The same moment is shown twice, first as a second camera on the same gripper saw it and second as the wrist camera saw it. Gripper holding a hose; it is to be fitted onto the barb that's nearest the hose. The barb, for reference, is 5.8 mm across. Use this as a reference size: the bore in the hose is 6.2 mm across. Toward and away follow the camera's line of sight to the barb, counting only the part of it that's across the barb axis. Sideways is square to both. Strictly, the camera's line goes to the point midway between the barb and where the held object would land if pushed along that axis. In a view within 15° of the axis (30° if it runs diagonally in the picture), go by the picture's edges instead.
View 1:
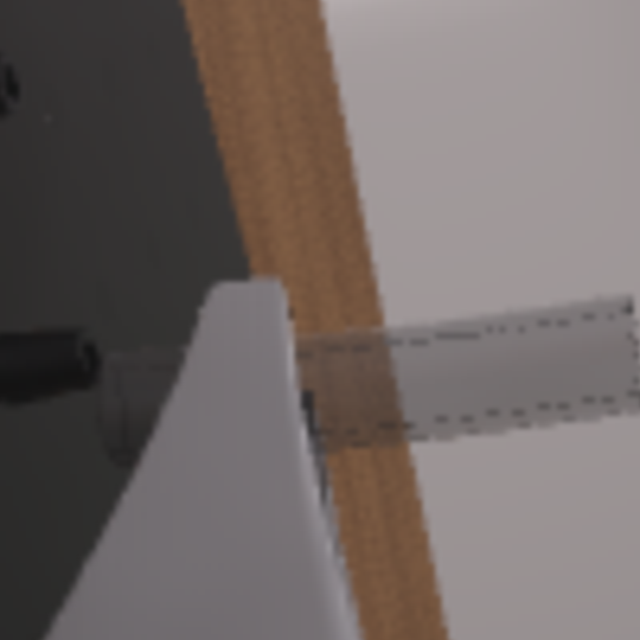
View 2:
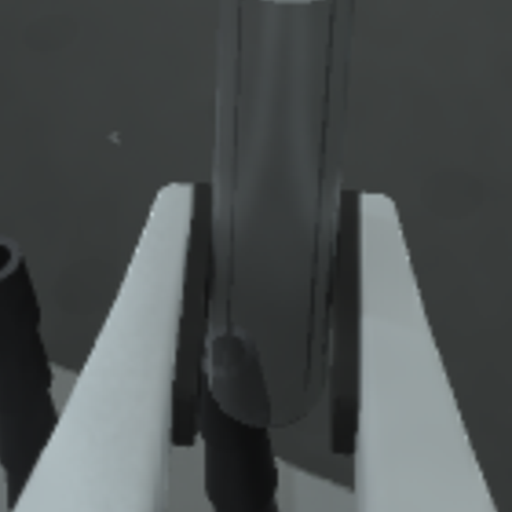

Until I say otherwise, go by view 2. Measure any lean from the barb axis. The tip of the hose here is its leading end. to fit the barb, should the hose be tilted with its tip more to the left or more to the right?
right
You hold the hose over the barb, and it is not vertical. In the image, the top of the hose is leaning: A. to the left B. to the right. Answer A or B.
B
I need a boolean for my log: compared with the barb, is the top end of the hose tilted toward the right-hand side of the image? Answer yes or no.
yes
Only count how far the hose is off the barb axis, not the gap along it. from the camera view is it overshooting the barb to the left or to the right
to the right
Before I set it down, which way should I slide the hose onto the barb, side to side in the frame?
Left
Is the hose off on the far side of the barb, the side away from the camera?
No
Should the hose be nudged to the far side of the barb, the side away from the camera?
Yes
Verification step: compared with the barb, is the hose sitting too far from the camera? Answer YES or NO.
NO
